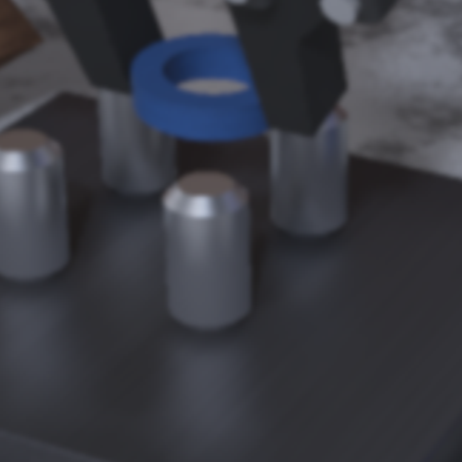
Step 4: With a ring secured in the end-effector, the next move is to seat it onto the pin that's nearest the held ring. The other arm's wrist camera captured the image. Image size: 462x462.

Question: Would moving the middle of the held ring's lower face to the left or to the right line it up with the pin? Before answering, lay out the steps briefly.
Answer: Lower end at (213, 102), pin at (205, 184)
Gap along the axis ≈ 13.9 mm
Pushed straight on, it lands at (216, 193)
Its miss has a component of 10.7 px to the right
Scale that way ≈ 7.13 px/mm
Offset = 10.7 / 7.13 = 1.5 mm
Final answer: Left
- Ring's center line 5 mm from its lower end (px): (213, 69)
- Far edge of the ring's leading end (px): (212, 65)
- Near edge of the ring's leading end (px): (214, 142)
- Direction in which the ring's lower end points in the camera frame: [-0.05, 0.82, 0.56]
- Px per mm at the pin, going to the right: 7.1
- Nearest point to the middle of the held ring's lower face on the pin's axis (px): (202, 94)
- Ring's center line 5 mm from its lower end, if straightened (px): (212, 68)
